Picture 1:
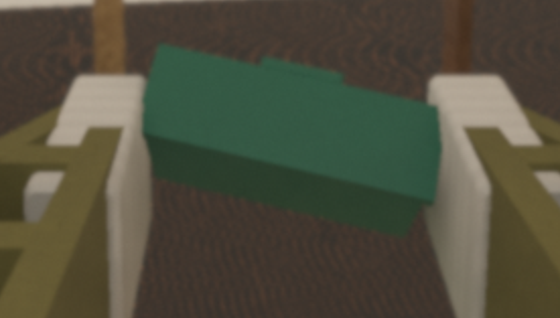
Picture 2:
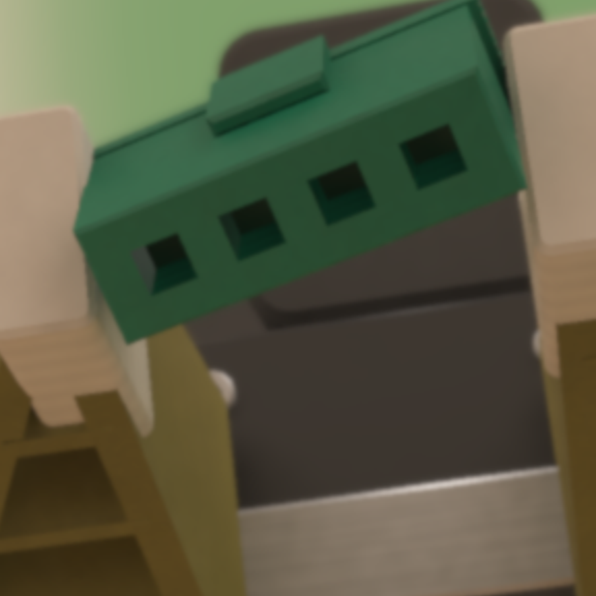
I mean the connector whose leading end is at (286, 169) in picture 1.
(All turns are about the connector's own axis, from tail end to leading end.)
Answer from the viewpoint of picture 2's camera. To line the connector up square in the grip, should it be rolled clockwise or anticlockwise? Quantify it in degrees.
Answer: 13° clockwise
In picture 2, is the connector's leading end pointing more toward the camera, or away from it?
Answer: Toward
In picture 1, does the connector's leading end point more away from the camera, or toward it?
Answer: Away
